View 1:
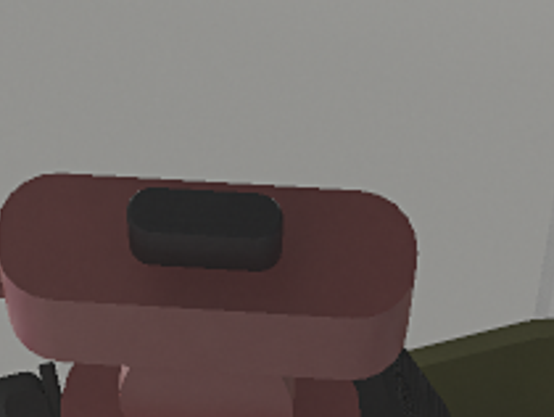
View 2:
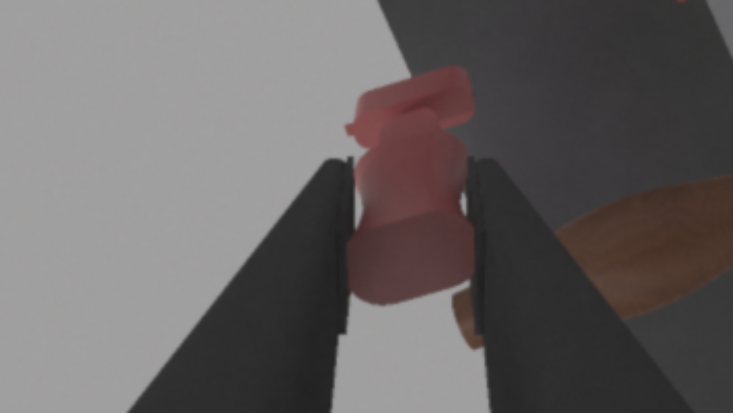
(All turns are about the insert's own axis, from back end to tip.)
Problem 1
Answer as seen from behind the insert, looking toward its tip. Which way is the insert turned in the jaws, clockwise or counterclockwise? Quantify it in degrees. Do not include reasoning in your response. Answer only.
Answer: Counterclockwise, 17.9°
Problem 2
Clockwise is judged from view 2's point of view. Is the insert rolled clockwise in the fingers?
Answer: No
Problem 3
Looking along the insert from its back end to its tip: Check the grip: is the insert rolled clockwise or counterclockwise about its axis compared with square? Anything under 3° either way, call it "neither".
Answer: Counterclockwise
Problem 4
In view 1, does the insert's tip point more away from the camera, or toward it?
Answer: Toward
